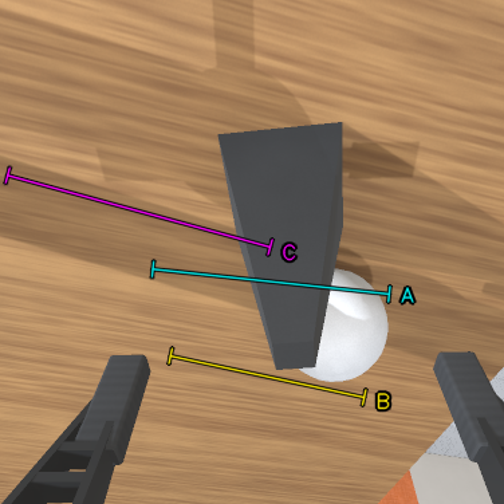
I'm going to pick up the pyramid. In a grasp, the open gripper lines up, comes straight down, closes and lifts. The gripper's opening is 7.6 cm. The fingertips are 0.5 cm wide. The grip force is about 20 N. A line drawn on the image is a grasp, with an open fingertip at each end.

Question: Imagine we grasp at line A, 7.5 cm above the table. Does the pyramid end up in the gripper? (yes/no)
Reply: yes
